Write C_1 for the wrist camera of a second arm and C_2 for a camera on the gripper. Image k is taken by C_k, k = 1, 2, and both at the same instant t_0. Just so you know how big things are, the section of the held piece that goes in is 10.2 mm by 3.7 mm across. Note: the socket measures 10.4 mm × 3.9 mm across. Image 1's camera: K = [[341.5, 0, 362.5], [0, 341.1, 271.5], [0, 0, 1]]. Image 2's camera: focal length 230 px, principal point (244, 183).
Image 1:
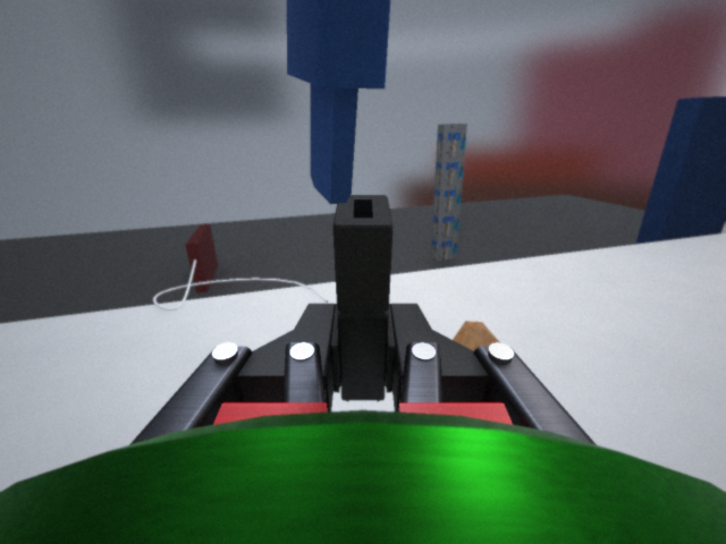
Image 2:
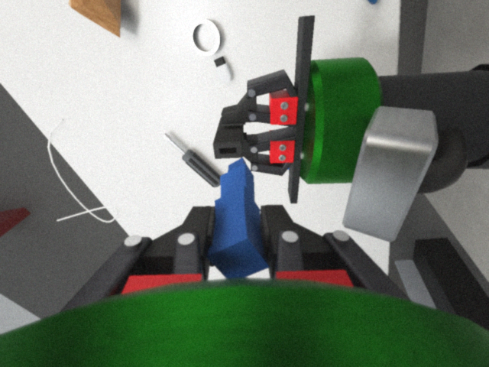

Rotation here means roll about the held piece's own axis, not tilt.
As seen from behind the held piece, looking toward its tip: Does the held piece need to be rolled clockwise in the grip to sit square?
yes
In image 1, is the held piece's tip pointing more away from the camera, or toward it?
away
